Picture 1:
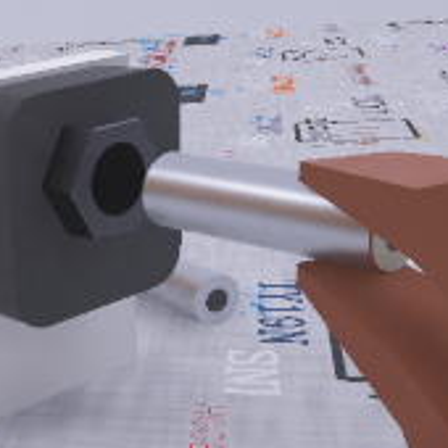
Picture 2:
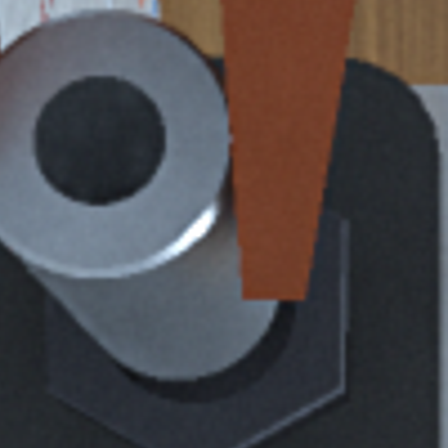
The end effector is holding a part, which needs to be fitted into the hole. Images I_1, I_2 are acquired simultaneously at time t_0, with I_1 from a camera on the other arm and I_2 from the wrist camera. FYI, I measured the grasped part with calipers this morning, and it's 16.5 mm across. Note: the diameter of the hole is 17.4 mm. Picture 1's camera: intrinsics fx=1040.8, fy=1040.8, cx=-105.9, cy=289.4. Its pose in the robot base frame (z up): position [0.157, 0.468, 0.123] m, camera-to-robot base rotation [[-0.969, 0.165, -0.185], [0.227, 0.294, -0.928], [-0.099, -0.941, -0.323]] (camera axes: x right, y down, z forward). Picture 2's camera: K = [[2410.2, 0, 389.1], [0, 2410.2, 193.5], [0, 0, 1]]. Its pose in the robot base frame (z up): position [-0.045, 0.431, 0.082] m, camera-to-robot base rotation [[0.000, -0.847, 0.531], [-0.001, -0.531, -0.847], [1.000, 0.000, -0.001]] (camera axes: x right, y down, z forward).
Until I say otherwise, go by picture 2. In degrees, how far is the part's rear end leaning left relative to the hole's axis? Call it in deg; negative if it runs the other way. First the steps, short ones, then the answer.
Tip at [179, 278]
50 mm back along its center line: [105, 150]
If it were straight, that would be at [107, 149]
The difference has a component of 1.4 px left
At about 16.51 px/mm, that's 1.4 / 16.51 = 0.1 mm
Its rear end leans asin(0.1 / 50) = 0° that way
Answer: 0
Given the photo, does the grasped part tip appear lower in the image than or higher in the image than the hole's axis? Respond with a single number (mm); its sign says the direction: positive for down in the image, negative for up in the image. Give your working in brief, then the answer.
Tip at [179, 278], hole at [196, 303]
Gap along the axis ≈ 15.0 mm
Pushed straight in, it lands at [194, 305]
Its miss has a component of 1.7 px down in the image
Scale that way ≈ 11.38 px/mm
Offset = 1.7 / 11.38 = 0.1 mm
Answer: +0.1
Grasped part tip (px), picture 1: [169, 188]
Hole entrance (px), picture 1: [118, 179]
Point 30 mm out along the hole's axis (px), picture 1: [224, 198]
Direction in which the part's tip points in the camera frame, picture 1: [-0.56, -0.22, 0.80]
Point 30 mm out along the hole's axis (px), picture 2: [164, 244]
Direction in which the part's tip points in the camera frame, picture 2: [0.00, 0.19, 0.98]
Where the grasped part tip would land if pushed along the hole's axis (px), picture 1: [119, 180]
